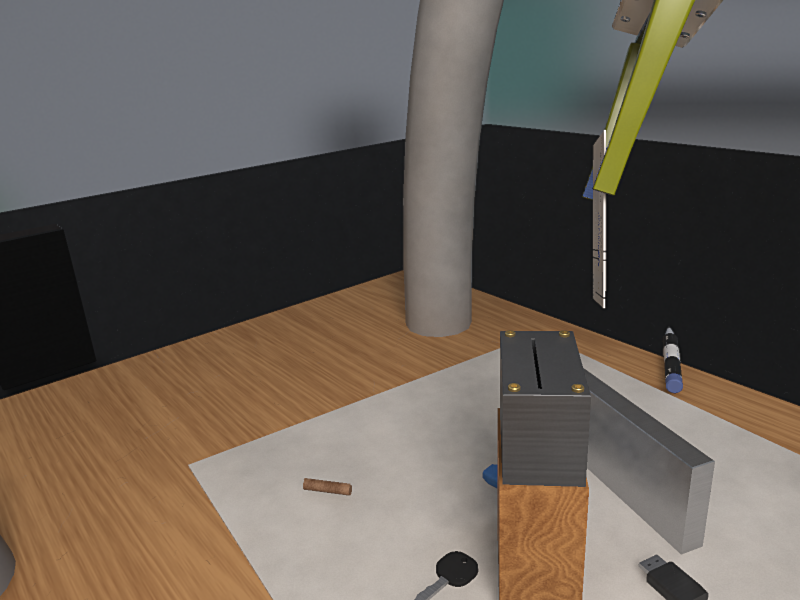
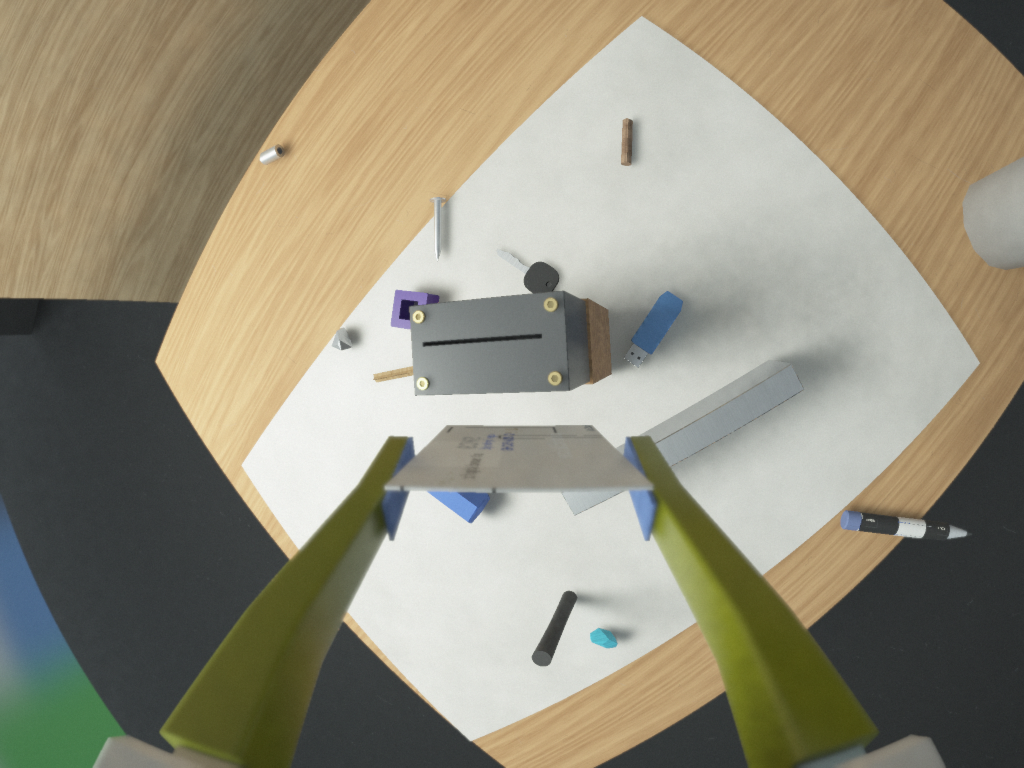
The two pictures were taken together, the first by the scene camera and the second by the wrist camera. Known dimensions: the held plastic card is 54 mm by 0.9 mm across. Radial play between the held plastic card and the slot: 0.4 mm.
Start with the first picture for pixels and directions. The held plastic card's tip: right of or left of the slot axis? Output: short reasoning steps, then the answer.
Tip at (598, 303), slot at (536, 361)
Gap along the axis ≈ 23.2 mm
Pushed straight in, it lands at (596, 342)
Its miss has a component of 58.9 px right
Scale that way ≈ 1.94 px/mm
Offset = 58.9 / 1.94 = 30.4 mm
So: right
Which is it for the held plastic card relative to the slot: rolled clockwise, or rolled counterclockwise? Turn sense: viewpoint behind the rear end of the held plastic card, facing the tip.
clockwise
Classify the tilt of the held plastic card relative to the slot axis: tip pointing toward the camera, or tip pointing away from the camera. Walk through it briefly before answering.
If it were straight, the held plastic card would be seen about 68° from end-on
It's seen about 85° from end-on
Its rear end leans 85 - 68 = 17° away from the camera, so its tip points toward the camera
So: toward
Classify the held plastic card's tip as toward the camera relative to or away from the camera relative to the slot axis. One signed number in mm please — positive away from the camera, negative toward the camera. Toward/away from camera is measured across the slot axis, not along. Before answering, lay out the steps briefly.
The first picture: tip at (598, 303), slot at (536, 361)
The second picture: tip at (519, 426), slot at (479, 340)
Let g be the gap along the axis, d the offset away from the first picture's camera, and s the offset to the right in the first picture
s ≈ 30.3 mm
In the first picture it looks 32.4 mm out along the axis: 0.89 g + 0.46 d - 0.02 s = 32.4
In the second picture it looks -15.0 mm out along the axis: 0.37 g - 0.93 d + 0.05 s = -15.0
Solving: g = 23.1 mm, d = 27.0 mm
So: 27.0
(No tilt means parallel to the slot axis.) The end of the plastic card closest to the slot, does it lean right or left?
It leans right.
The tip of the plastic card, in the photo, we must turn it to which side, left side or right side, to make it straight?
left
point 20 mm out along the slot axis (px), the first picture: (537, 326)
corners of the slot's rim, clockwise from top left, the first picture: (531, 339), (534, 339), (541, 387), (538, 387)
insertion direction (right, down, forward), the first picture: [0.05, 0.92, 0.38]
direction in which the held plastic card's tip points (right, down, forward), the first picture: [0.02, 1.00, 0.09]
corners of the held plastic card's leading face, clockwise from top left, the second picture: (450, 424), (588, 424), (588, 427), (450, 427)
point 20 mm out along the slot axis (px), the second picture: (460, 339)
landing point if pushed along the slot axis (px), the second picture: (536, 417)
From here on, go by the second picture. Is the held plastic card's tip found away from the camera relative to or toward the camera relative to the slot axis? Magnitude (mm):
17.4 mm toward
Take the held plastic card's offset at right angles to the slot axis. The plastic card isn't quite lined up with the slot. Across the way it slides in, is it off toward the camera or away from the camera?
toward
